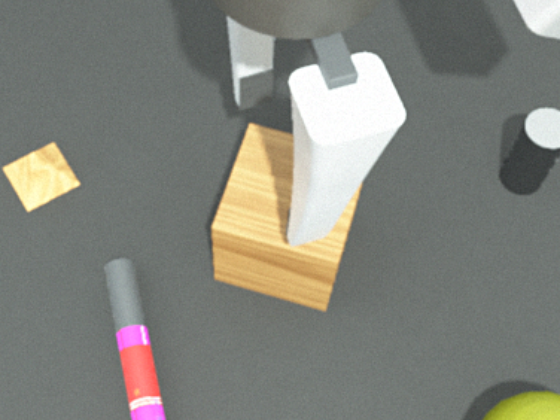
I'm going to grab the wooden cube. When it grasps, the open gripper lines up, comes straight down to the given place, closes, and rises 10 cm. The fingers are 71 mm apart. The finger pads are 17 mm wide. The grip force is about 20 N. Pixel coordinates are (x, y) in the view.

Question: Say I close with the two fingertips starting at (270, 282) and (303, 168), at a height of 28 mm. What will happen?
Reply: It's held firmly, and lifts cleanly.
